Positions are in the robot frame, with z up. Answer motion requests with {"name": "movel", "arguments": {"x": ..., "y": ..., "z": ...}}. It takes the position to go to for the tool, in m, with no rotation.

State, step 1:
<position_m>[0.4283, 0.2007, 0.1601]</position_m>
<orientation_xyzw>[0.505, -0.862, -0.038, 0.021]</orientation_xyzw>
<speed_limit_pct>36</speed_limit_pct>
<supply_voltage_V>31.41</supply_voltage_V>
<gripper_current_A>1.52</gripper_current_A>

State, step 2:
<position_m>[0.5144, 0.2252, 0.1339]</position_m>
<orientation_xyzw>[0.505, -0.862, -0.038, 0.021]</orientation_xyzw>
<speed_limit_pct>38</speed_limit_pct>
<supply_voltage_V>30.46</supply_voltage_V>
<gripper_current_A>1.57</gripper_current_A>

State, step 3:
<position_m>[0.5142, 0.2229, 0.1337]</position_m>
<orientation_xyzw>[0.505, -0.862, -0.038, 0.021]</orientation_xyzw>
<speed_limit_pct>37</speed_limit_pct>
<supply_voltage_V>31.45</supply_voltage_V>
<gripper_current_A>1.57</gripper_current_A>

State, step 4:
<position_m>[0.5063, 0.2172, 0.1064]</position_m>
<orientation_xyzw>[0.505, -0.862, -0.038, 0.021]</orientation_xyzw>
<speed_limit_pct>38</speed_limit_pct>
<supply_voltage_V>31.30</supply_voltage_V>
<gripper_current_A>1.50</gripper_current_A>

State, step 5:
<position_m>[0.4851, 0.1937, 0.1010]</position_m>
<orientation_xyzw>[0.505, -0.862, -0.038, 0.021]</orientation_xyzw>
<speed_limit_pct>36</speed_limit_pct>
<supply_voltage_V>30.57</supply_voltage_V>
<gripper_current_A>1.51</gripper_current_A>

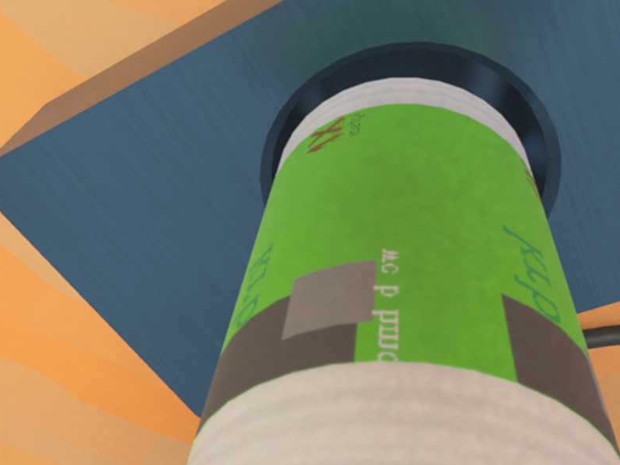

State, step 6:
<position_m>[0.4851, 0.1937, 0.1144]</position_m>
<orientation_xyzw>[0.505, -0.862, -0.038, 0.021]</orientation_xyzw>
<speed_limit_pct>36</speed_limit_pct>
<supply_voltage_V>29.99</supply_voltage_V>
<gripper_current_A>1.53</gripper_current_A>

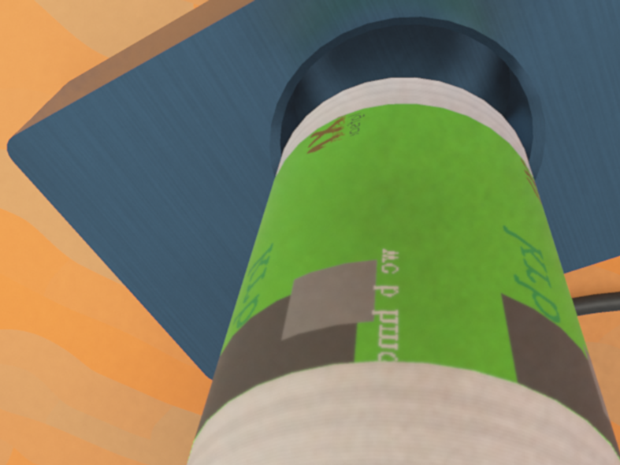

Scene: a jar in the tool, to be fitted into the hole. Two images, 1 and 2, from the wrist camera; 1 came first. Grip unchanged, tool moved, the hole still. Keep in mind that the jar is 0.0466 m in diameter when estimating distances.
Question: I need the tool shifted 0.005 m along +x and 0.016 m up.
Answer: {"name": "movel", "arguments": {"x": 0.4901, "y": 0.1937, "z": 0.1304}}
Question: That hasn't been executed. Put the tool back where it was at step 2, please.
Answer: {"name": "movel", "arguments": {"x": 0.5144, "y": 0.2252, "z": 0.1339}}
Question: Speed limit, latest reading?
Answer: 36%
